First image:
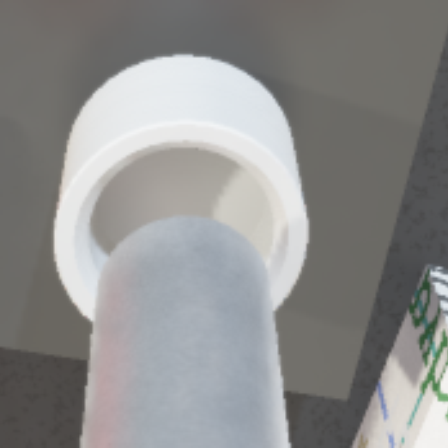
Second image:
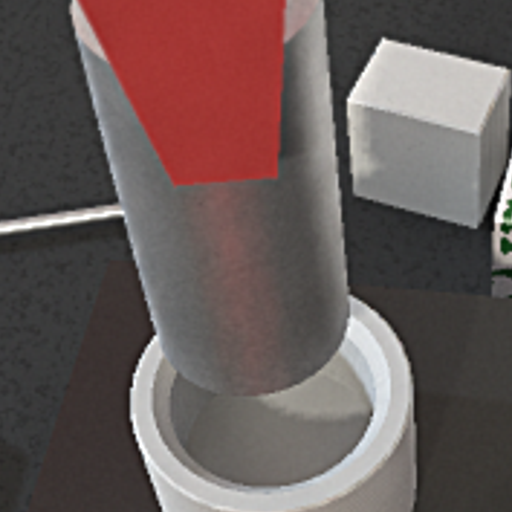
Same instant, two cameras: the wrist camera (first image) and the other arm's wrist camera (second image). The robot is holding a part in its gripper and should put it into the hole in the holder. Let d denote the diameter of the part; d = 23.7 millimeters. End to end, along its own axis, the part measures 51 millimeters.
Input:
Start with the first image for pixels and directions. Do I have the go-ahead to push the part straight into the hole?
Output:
Yes. It's lined up and straight, so push it straight in.
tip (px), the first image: (183, 295)
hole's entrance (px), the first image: (182, 240)
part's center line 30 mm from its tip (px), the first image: (185, 433)
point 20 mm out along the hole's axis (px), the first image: (183, 314)
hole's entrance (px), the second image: (270, 388)
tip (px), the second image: (252, 314)
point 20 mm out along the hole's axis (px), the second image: (253, 296)
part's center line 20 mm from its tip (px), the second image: (232, 206)
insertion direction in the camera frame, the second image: [0.01, 0.69, 0.73]
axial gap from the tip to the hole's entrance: 16.3 mm
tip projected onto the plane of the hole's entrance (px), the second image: (266, 388)
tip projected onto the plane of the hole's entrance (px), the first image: (182, 236)
